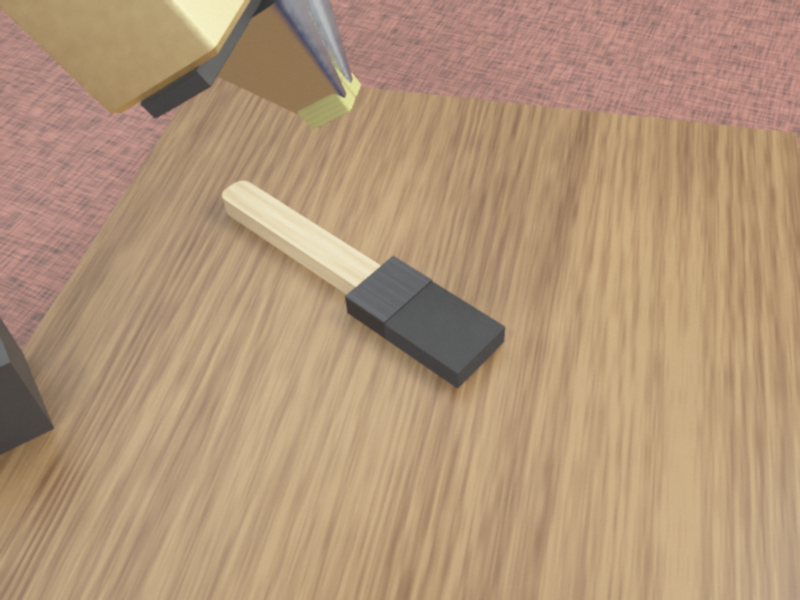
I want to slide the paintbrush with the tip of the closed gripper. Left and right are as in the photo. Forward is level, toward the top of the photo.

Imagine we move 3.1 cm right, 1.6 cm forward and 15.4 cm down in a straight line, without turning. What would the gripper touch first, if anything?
The paintbrush
